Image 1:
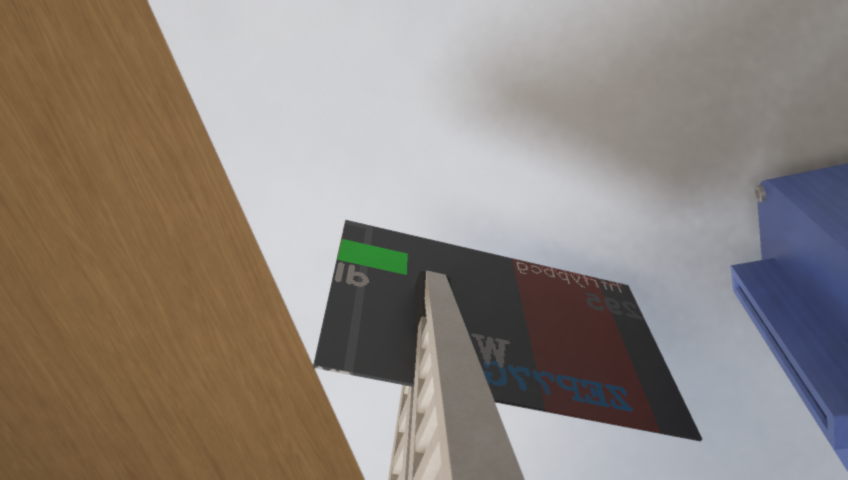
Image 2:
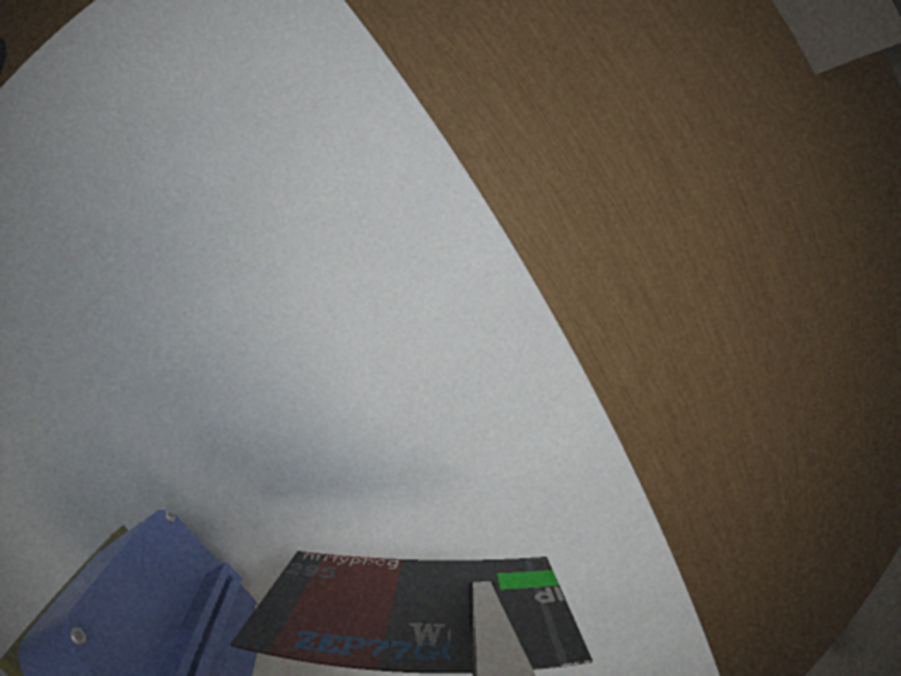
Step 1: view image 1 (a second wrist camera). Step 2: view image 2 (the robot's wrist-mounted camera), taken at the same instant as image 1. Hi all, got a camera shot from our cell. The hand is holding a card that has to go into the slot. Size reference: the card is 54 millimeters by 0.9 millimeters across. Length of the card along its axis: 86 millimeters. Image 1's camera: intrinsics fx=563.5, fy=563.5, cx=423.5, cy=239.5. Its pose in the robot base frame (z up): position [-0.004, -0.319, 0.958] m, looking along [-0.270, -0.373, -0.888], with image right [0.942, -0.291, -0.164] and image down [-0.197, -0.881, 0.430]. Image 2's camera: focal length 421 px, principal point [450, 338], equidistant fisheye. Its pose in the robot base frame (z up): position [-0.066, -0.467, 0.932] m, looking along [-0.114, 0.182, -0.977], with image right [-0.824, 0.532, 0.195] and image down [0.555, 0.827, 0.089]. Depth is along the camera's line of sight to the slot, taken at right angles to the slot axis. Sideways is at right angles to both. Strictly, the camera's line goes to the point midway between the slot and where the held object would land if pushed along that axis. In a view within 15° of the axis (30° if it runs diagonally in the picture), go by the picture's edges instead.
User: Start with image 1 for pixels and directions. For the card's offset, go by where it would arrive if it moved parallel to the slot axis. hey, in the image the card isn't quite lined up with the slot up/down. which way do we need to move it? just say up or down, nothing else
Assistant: down

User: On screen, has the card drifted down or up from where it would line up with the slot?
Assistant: Up

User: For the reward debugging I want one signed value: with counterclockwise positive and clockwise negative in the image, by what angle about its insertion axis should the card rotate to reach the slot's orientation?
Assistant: 9°

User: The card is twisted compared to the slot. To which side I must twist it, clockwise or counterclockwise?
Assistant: Counterclockwise

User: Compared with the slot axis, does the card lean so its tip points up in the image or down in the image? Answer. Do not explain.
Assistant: Down

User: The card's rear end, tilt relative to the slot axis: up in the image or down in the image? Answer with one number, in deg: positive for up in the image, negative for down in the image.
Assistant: 18

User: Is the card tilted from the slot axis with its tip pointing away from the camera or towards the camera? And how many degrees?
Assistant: 30° away

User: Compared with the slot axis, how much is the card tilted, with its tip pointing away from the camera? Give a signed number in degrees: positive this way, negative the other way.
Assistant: 30
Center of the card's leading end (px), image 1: [659, 351]
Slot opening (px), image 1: [772, 340]
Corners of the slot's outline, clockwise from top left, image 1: [735, 280], [825, 416], [825, 424], [736, 287]
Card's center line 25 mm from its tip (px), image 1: [570, 332]
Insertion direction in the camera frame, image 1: [0.94, -0.20, -0.27]
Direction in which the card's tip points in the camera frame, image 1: [0.96, 0.22, 0.15]
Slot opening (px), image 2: [212, 622]
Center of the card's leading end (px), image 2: [268, 591]
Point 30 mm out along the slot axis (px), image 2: [277, 589]
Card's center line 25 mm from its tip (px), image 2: [349, 602]
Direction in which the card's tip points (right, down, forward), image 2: [-1.00, 0.00, 0.00]
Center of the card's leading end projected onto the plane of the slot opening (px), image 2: [213, 619]
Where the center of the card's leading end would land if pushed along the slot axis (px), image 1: [770, 336]
